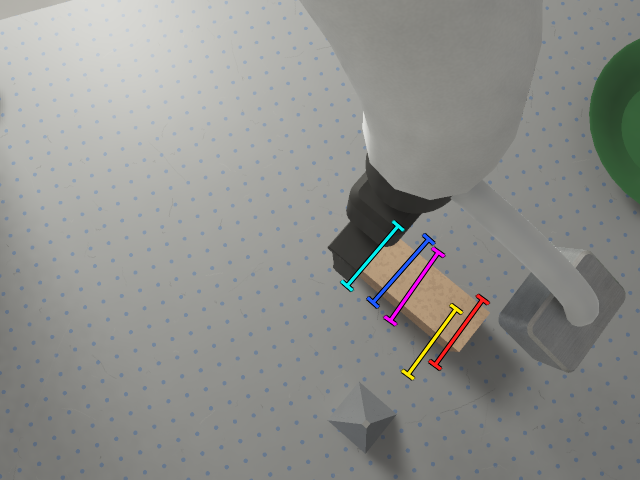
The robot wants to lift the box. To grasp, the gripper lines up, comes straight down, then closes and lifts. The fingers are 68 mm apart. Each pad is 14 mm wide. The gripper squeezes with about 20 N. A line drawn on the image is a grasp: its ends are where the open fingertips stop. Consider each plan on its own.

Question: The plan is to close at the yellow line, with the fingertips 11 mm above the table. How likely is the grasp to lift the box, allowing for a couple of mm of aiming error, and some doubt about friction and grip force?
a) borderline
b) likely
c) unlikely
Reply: c

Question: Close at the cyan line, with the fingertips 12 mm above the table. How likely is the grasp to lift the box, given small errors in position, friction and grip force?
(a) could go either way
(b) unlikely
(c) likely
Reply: c

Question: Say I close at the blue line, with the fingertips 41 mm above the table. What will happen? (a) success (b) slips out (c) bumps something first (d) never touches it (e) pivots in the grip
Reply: d
